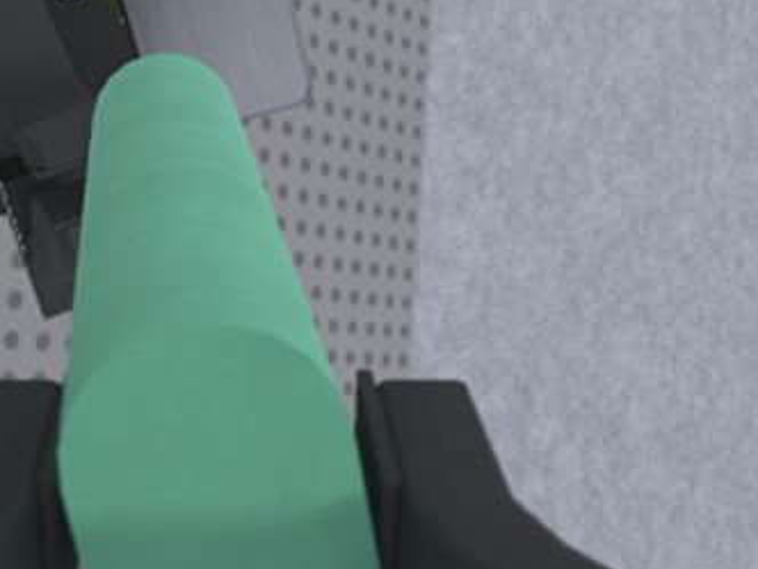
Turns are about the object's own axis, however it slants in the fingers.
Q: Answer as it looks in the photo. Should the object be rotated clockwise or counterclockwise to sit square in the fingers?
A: Clockwise
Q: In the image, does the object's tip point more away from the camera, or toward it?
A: Away
